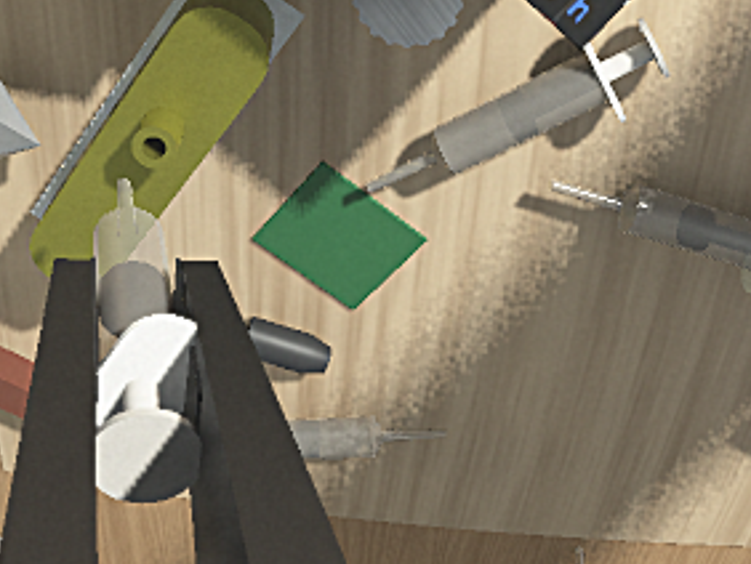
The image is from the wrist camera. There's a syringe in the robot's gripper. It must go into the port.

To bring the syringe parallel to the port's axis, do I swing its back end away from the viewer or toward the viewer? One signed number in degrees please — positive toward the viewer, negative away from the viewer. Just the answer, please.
-6

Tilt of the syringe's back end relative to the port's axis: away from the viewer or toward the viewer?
Toward

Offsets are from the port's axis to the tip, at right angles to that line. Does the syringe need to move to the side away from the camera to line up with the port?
Yes

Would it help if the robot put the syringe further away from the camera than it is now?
Yes

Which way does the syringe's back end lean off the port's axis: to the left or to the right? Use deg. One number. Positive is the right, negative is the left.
12

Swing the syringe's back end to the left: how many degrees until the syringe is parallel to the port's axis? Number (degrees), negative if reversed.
12

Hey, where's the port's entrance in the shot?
x=154, y=147

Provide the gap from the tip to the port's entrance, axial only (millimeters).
24.8

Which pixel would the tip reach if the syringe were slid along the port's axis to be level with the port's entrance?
x=145, y=137

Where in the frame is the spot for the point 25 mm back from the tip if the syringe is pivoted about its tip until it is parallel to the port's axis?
x=96, y=243
